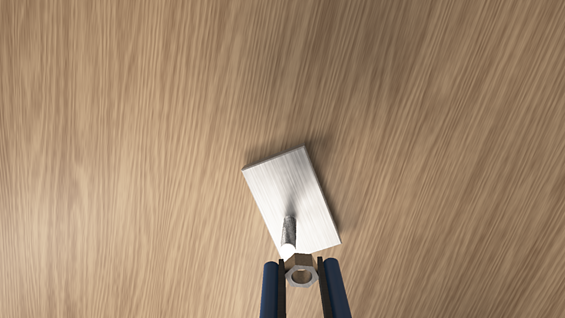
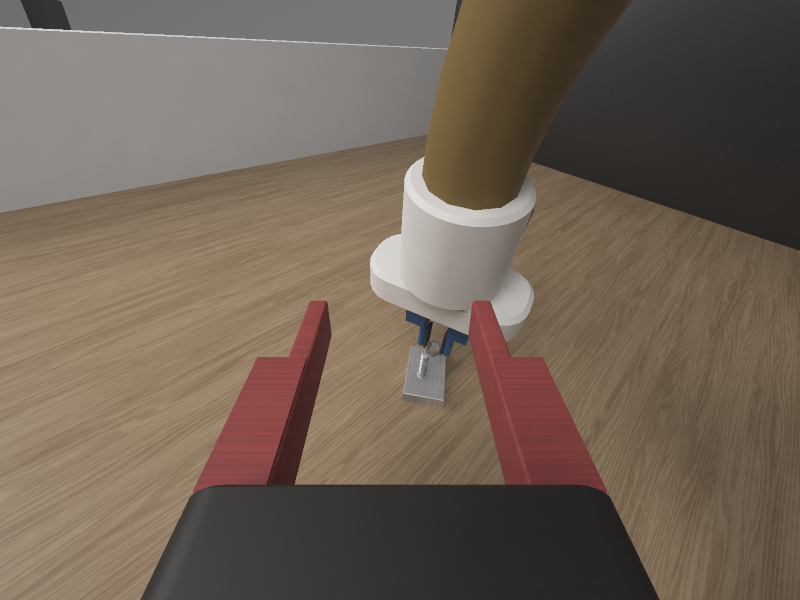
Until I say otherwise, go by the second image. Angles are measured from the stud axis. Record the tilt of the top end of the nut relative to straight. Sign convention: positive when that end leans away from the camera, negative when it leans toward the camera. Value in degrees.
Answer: -13°

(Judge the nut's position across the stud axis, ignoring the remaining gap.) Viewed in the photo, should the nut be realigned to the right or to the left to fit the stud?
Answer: Left

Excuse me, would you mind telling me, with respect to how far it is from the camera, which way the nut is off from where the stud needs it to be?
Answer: Too near the camera
